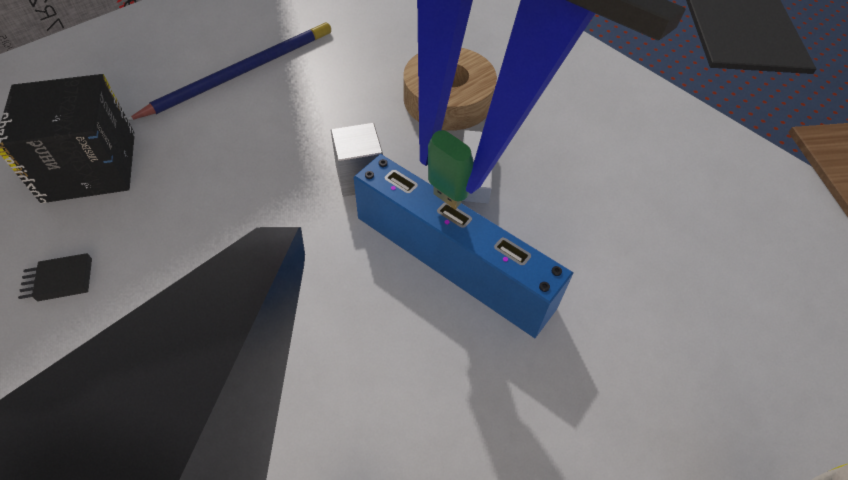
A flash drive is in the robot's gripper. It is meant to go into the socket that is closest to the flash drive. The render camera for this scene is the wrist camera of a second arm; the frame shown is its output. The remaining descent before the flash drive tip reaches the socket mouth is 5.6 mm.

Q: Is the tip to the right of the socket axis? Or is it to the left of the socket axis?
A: left

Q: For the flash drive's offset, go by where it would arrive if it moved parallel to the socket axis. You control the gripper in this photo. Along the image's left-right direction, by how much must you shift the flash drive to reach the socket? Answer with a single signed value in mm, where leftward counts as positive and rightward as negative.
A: -4 mm

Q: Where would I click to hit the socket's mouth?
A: x=454, y=214

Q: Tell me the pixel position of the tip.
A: x=447, y=198

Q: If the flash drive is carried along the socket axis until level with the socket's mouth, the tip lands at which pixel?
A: x=446, y=206

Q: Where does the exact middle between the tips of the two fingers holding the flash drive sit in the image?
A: x=449, y=176

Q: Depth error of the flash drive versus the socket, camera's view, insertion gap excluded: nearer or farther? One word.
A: farther

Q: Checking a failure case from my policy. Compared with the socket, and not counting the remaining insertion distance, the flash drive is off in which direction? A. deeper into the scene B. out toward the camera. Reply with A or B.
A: A

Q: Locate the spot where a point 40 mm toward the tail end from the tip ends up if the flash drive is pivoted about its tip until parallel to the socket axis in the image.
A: x=454, y=128

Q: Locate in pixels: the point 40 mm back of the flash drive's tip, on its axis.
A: x=451, y=149

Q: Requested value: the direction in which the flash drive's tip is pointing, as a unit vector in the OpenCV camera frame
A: [0.01, 0.37, 0.93]

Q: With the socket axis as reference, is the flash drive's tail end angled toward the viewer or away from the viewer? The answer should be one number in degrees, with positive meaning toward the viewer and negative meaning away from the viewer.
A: 14

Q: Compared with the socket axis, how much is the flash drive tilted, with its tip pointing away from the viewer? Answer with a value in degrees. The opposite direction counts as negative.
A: 14

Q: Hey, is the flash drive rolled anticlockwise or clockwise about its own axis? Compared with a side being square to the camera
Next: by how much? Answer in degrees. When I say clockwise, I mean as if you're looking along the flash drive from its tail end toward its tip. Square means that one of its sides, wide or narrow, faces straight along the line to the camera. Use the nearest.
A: clockwise, 34°
